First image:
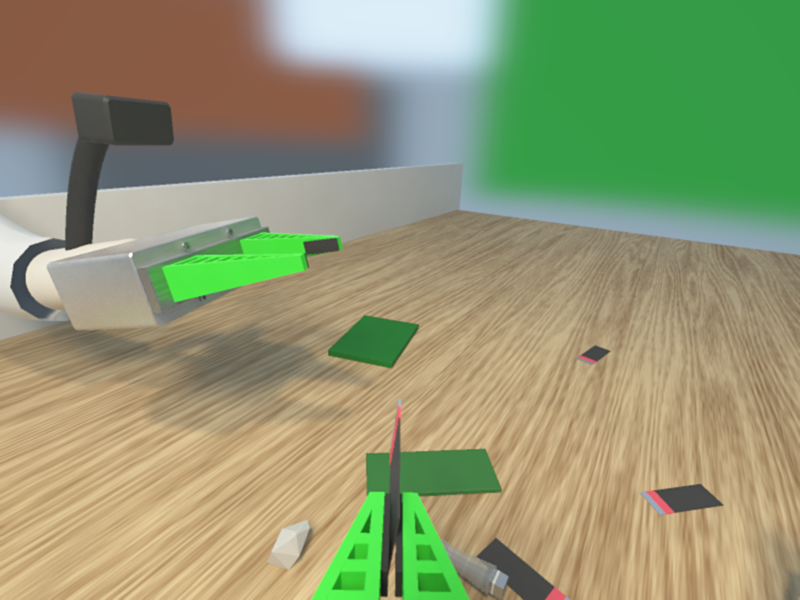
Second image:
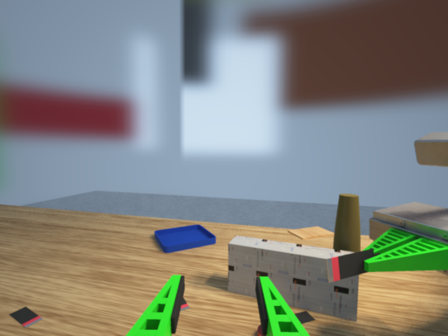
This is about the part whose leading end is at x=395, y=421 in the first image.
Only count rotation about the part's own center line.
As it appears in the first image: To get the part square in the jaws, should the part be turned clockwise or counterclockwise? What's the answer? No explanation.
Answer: Counterclockwise
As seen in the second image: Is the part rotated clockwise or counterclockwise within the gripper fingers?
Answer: Counterclockwise
